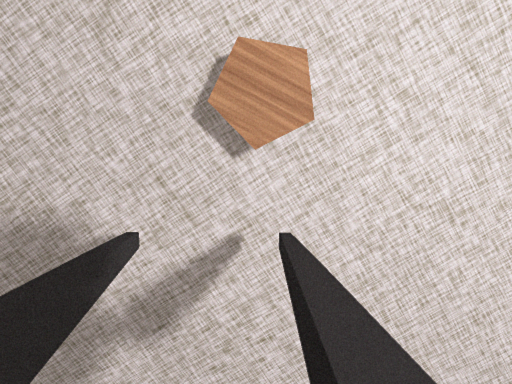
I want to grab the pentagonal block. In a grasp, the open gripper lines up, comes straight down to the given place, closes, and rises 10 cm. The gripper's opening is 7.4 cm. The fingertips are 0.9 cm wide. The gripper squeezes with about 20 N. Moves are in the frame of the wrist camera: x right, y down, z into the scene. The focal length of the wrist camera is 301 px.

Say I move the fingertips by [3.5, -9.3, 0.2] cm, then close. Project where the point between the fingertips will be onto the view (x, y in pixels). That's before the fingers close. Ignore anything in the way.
[274, 66]

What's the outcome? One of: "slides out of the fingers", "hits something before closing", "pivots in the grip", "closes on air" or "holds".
closes on air

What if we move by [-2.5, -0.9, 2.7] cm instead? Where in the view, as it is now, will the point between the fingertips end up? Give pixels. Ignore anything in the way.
[175, 218]

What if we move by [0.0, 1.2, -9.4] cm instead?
[143, 363]
